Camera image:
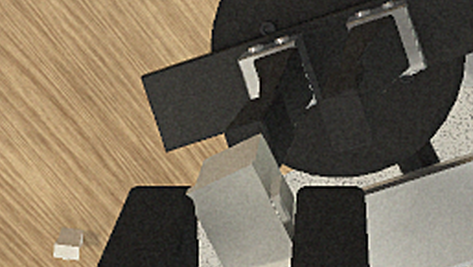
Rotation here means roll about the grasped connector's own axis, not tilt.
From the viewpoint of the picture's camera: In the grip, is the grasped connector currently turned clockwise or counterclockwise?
Counterclockwise
